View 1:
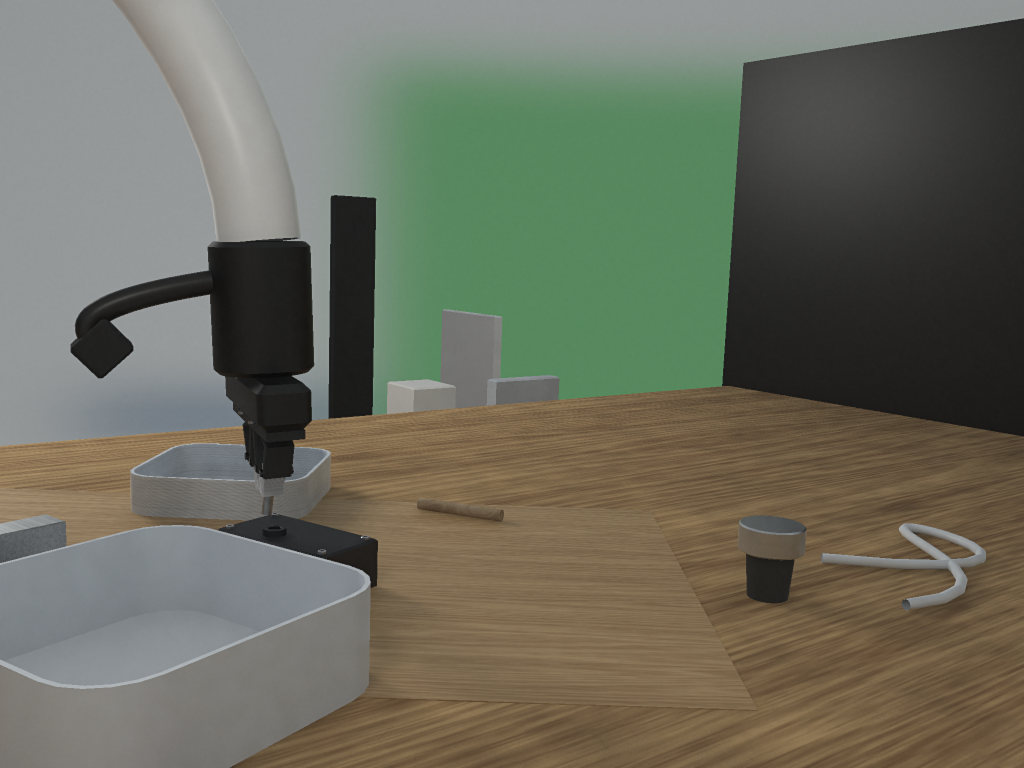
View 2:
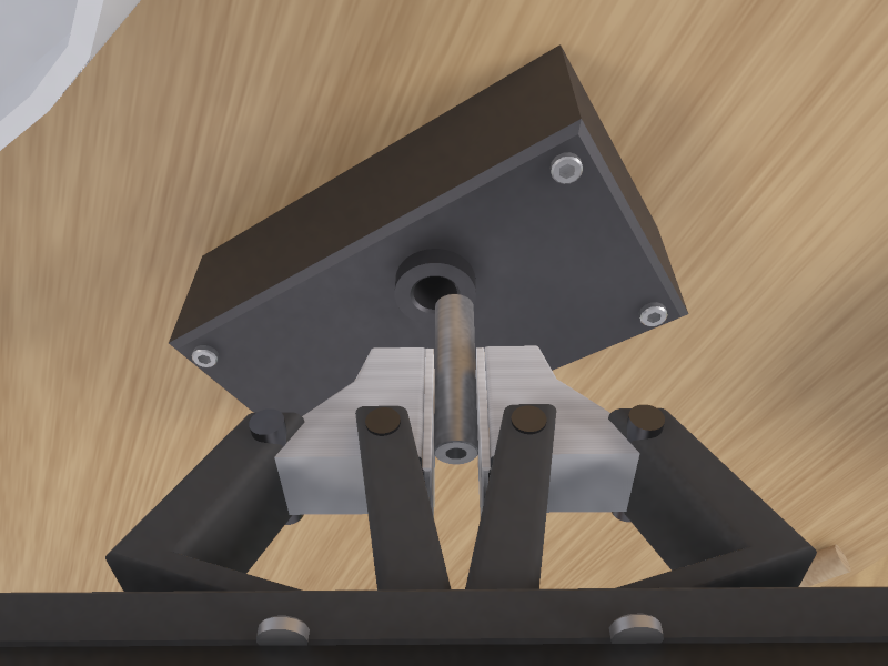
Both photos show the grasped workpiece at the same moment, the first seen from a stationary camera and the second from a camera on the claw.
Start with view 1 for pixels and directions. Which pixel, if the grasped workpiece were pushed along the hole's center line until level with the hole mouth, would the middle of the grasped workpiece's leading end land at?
(266, 526)
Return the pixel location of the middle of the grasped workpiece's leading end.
(266, 513)
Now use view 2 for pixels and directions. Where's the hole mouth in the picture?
(435, 295)
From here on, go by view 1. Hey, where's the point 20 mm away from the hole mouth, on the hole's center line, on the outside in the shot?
(274, 496)
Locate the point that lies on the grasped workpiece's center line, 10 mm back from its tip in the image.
(268, 498)
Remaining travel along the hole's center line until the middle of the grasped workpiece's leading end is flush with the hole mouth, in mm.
8.3 mm
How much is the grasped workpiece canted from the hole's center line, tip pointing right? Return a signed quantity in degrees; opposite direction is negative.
-6
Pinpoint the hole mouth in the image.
(274, 527)
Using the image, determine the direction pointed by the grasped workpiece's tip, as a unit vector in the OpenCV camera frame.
[-0.14, 0.99, 0.09]
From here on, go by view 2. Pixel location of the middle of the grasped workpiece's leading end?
(454, 307)
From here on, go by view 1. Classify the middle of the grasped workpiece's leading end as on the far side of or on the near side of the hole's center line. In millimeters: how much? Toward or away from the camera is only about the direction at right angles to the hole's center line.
2.5 mm to the far side
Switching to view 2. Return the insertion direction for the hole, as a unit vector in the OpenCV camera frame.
[0.01, -0.68, 0.73]
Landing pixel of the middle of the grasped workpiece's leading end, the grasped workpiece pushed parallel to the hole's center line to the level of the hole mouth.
(453, 276)
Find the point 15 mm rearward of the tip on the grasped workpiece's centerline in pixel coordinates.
(455, 379)
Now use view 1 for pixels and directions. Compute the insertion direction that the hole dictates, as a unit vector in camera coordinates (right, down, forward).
[-0.04, 0.99, 0.14]
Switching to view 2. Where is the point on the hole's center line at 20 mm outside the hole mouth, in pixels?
(434, 376)
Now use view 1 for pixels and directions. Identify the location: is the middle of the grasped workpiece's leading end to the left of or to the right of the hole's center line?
left
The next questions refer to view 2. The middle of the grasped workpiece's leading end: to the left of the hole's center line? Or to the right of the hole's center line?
right
